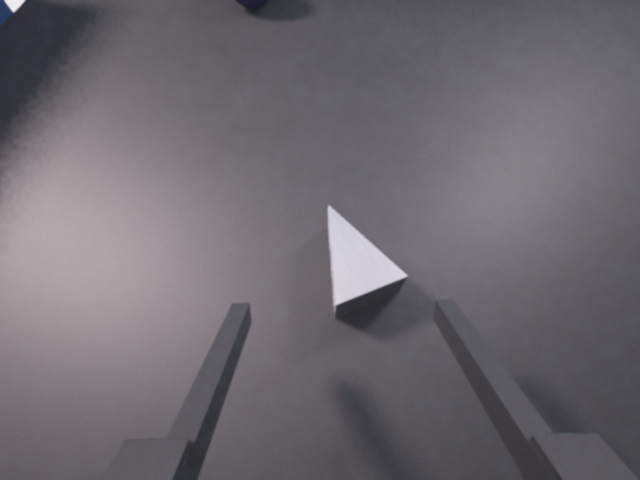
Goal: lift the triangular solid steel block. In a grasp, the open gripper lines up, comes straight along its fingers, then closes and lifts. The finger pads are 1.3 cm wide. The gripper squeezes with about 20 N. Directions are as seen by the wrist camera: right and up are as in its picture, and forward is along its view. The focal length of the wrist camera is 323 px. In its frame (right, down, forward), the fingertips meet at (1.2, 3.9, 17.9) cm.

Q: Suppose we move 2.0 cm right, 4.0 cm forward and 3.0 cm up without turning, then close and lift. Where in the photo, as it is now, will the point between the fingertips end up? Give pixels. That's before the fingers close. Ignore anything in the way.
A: (367, 253)

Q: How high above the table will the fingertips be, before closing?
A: 3.3 cm

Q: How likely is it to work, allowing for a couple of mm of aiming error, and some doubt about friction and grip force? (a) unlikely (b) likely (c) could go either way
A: a

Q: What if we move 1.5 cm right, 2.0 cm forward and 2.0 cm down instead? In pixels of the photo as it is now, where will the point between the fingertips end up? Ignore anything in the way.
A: (364, 336)

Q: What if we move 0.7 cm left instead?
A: (330, 309)

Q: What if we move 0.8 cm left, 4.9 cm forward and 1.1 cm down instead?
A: (326, 309)

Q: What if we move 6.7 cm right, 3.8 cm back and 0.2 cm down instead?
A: (501, 333)
